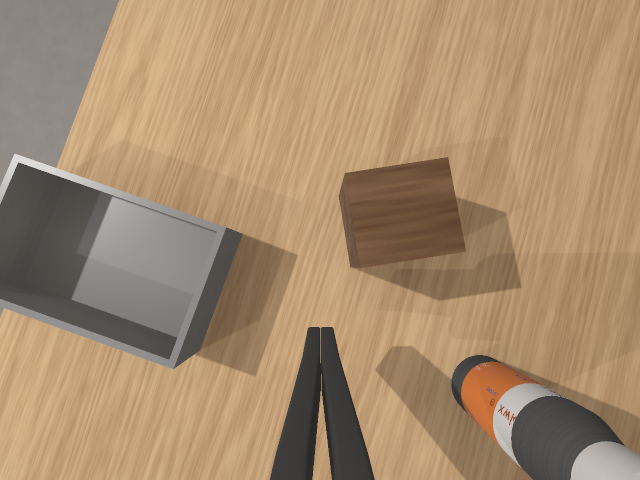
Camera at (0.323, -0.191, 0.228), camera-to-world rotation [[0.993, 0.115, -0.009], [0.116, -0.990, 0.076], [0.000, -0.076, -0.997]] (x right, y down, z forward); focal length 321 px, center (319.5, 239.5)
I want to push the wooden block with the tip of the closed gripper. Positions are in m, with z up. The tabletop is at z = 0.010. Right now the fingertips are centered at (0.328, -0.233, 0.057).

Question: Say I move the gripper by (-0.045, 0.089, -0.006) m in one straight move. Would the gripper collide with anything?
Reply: No.

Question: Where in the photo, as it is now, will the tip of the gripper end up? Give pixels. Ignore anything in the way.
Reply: (259, 171)

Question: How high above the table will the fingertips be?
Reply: 0.040 m

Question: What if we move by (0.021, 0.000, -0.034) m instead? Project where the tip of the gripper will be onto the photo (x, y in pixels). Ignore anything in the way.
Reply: (354, 335)

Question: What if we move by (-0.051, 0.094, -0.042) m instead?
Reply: (262, 179)

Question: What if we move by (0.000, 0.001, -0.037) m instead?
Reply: (320, 328)

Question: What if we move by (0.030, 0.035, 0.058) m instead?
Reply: (418, 293)

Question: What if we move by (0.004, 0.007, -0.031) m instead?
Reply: (328, 322)

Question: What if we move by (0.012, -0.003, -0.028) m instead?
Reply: (339, 340)

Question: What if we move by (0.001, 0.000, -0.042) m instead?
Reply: (322, 328)
